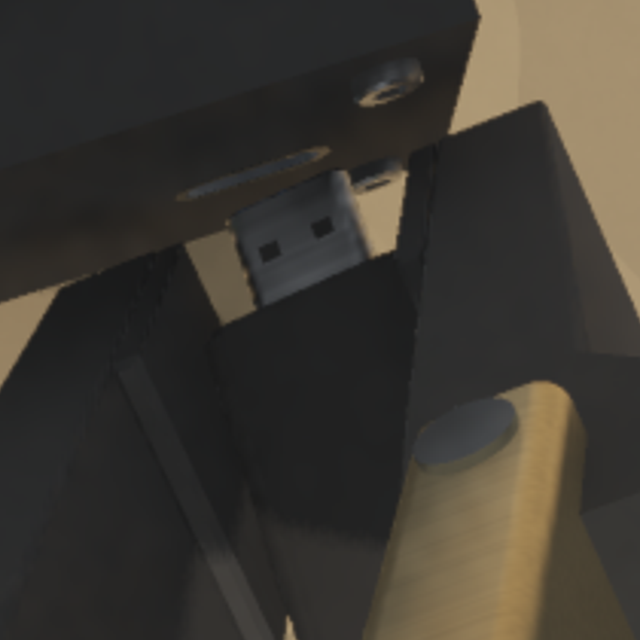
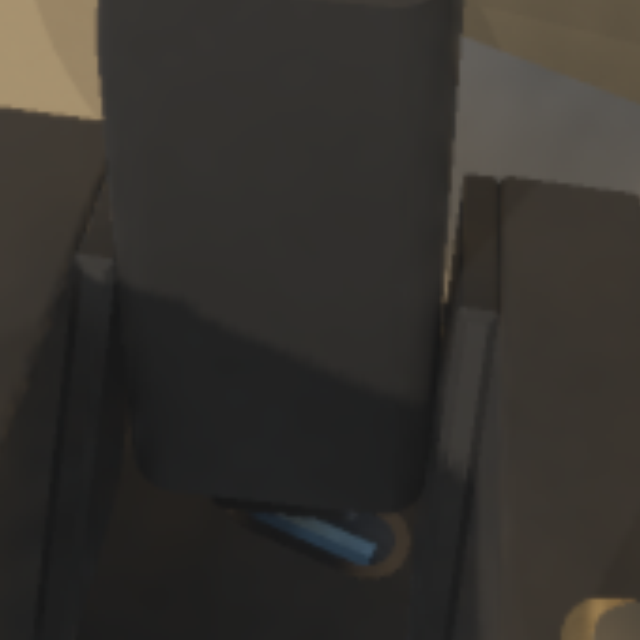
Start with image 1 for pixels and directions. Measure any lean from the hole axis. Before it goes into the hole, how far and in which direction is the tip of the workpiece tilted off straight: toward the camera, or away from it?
6° away from the camera
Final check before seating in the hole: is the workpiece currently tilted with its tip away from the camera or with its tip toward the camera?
It is tilted with its tip 6° away from the camera.
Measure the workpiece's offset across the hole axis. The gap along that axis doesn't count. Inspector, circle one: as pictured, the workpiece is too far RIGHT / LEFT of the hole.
Right
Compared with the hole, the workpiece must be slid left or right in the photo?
Left
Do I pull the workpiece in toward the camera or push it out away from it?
Push it out away from the camera, 0.6 mm.
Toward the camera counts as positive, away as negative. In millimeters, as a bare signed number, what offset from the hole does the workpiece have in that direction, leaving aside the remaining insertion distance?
0.6
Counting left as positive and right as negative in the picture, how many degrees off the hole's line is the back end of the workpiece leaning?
-2°
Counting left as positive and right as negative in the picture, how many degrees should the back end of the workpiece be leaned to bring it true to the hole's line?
2°
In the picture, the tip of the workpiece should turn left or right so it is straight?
right
